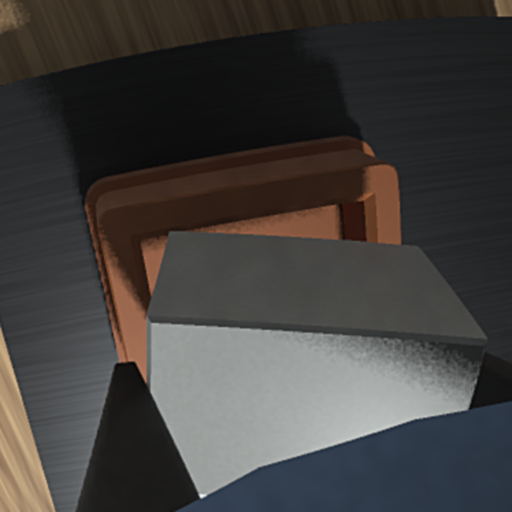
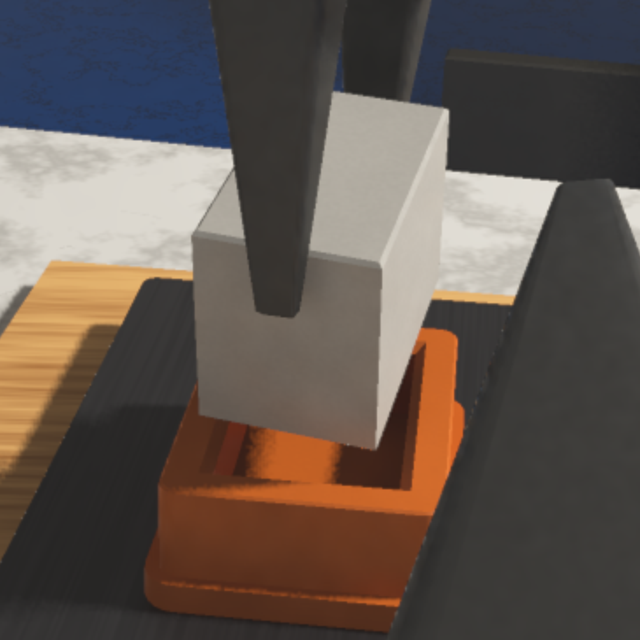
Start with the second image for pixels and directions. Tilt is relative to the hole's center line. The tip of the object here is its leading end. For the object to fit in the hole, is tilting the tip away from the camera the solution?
No
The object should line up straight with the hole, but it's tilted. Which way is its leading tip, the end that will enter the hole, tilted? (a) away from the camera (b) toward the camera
a
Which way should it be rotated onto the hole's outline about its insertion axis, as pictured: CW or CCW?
CCW
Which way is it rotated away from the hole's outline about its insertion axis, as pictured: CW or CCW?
CW
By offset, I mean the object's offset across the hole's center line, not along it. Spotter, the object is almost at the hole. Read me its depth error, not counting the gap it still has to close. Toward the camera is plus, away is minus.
-1.8 mm
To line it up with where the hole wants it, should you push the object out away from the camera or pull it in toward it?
Pull in
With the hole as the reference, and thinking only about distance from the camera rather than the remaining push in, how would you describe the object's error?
Further from the camera than the target
